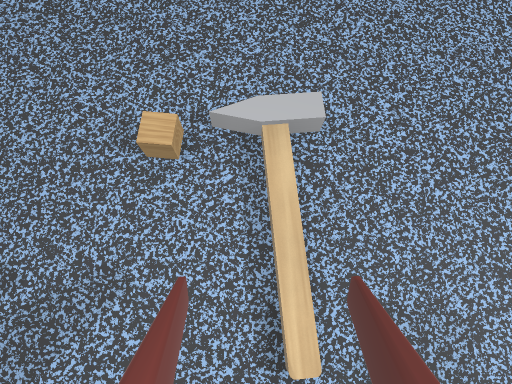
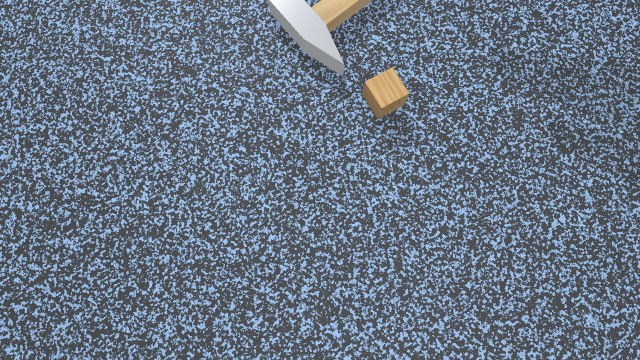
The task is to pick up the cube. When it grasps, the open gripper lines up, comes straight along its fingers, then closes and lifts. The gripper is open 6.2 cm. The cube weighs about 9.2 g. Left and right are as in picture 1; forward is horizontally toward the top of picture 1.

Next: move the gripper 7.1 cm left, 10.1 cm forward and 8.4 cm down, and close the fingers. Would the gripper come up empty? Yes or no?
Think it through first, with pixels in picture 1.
Open fingertips: (118, 143) and (204, 144)
Their height above the table: 1.6 cm
Way in: clear.
The fingers overlap it by 1.0 cm from their tips.
Width at the pads: 2.4 cm
Once gripped, the pads press on it head-on.
Weight: about 9.2 g
Center of mass: (161, 136)
The pads can hold that.
Answer: No
